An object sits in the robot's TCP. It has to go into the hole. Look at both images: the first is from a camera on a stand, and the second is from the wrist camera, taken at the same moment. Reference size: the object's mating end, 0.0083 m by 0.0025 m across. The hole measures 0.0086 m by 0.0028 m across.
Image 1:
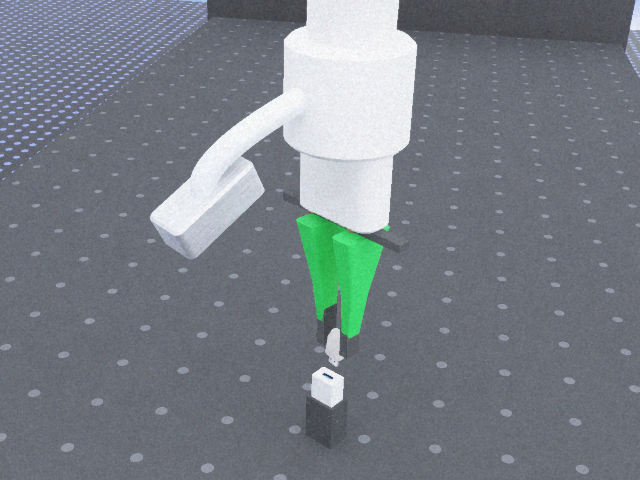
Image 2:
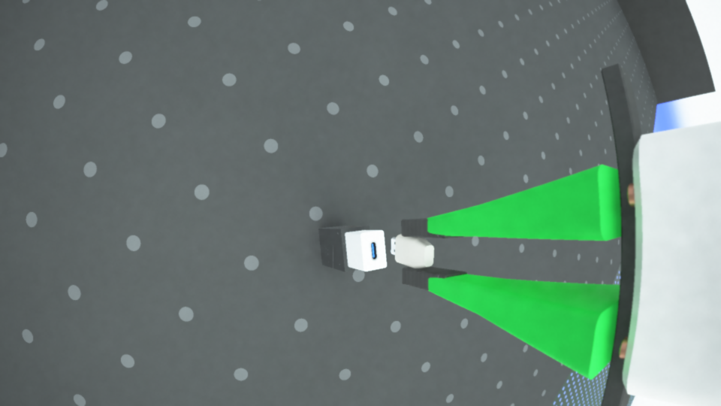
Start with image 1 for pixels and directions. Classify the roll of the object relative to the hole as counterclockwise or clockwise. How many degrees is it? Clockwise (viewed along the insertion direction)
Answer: 3° clockwise
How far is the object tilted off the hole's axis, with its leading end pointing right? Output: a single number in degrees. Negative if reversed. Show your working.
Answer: Leading end at (333, 363)
20 mm back along its center line: (336, 340)
If it were straight, that would be at (334, 338)
The difference has a component of 2.7 px right
At about 1.5 px/mm, that's 2.7 / 1.5 = 1.8 mm
Its tail end leans asin(1.8 / 20) = 5° that way, so its leading end points left
So: -5
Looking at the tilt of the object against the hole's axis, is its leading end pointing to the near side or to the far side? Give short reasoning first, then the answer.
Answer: If it were straight, the object would be seen about 54° from end-on
It's seen about 50° from end-on
Its tail end leans 54 - 50 = 4° to the near side, so its leading end points to the far side
So: far side
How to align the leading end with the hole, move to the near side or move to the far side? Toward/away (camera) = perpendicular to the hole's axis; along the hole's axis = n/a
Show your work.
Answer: Image 1: leading end at (333, 363), hole at (327, 376)
Image 2: leading end at (393, 245), hole at (373, 250)
Let g be the gap along the axis, d the offset away from image 1's camera, and s the offset to the right in image 1
s ≈ 3.3 mm
In image 1 it looks 8.8 mm out along the axis: 0.8 g + 0.6 d = 8.8
In image 2 it looks -3.6 mm across the axis (down is positive): -0.8 d + 0.6 s = -3.6
Solving: g = 5.8 mm, d = 7.0 mm
So: near side
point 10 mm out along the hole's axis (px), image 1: (328, 364)
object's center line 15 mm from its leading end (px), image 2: (411, 251)
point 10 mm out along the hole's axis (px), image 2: (384, 252)
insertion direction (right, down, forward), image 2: [-0.45, 0.06, 0.89]
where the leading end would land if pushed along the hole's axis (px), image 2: (386, 245)
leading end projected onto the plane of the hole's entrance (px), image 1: (332, 370)
